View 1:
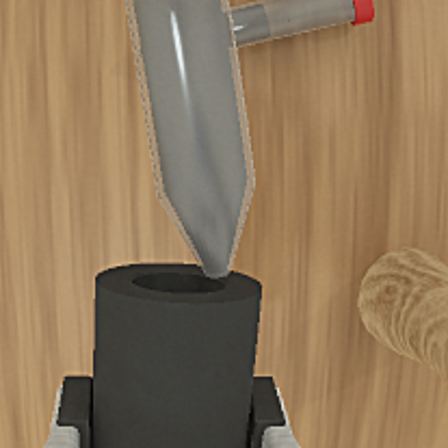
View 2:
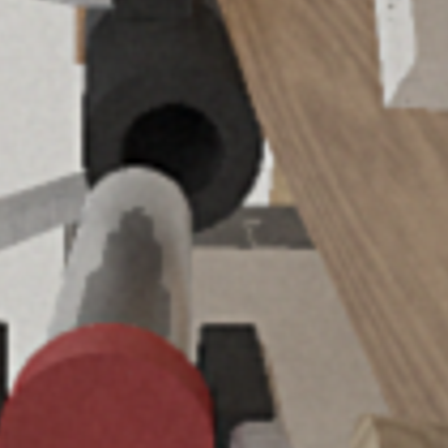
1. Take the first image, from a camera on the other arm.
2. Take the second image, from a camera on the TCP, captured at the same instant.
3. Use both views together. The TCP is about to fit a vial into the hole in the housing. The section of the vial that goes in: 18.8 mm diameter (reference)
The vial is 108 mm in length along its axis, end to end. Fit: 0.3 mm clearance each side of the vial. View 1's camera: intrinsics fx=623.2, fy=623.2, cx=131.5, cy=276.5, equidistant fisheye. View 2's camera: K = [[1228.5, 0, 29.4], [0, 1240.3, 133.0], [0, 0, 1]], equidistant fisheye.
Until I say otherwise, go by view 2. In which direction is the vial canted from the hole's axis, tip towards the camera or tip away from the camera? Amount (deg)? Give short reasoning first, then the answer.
If it were straight, the vial would be seen about 25° from end-on
It's seen about 14° from end-on
Its rear end leans 25 - 14 = 11° towards the camera, so its tip points away from the camera
Final answer: 11° away
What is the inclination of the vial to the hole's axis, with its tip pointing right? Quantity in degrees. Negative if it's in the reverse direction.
2
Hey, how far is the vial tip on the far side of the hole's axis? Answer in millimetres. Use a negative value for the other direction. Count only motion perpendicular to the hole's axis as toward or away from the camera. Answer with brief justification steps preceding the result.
View 2: tip at (139, 198), hole at (173, 153)
View 1: tip at (217, 274), hole at (179, 280)
Let g be the gap along the axis, d the offset away from view 2's camera, and s the offset to the right in view 2
s ≈ -7.2 mm
In view 2 it looks 7.2 mm out along the axis: 0.4 g + 0.92 d + 0.04 s = 7.2
In view 1 it looks 1.7 mm out along the axis: 0.97 g + 0.03 d + 0.23 s = 1.7
Solving: g = 3.3 mm, d = 6.7 mm
Final answer: 6.7
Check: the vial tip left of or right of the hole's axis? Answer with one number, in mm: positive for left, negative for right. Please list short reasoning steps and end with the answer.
Tip at (139, 198), hole at (173, 153)
Gap along the axis ≈ 3.3 mm
Pushed straight in, it lands at (138, 190)
Its miss has a component of 38.1 px left
Scale that way ≈ 5.32 px/mm
Offset = 38.1 / 5.32 = 7.2 mm
Final answer: 7.2
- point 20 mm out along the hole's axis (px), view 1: (184, 183)
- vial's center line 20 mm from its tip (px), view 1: (203, 172)
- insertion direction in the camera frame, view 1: [-0.04, 0.97, 0.23]
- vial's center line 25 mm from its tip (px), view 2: (134, 234)
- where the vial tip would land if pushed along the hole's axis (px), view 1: (216, 290)
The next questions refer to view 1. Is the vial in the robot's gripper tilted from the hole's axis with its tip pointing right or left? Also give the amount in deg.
11° right
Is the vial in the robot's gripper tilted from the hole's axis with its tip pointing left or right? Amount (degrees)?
11° right
